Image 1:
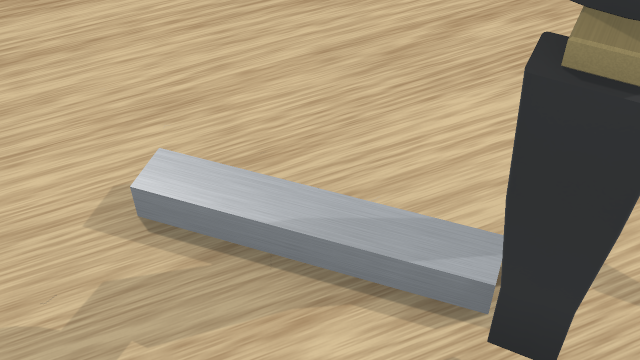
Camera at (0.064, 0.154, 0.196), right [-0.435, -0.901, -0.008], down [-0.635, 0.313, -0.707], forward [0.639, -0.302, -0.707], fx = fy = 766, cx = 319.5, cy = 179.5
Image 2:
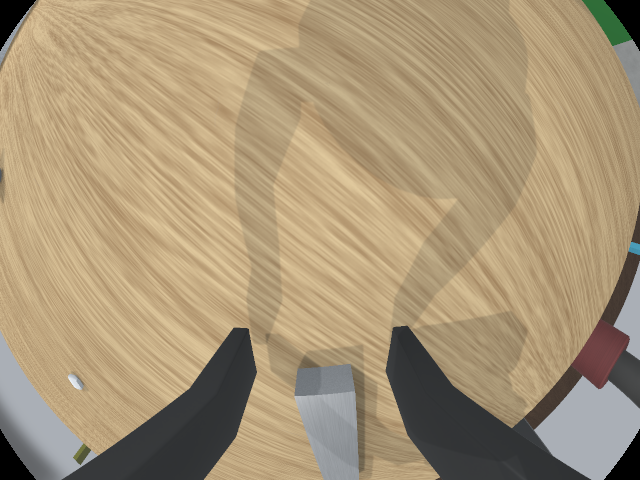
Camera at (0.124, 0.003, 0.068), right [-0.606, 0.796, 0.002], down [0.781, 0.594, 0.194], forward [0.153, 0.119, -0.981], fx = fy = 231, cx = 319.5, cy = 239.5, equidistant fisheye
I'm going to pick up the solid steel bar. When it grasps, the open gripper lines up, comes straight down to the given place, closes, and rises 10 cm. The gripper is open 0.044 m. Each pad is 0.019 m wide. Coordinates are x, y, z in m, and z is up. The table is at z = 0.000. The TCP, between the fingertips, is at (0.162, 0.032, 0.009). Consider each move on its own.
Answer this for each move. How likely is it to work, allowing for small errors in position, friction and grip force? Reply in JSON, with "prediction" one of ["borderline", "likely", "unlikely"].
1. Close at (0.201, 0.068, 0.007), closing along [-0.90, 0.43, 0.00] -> {"prediction": "likely"}
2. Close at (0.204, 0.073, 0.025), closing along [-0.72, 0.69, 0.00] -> {"prediction": "unlikely"}
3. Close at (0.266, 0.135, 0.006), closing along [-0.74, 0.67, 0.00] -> {"prediction": "unlikely"}
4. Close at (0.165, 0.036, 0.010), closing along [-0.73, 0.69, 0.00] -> {"prediction": "borderline"}
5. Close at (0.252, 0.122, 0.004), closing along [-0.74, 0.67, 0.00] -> {"prediction": "likely"}
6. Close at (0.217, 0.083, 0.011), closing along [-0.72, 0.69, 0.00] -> {"prediction": "likely"}
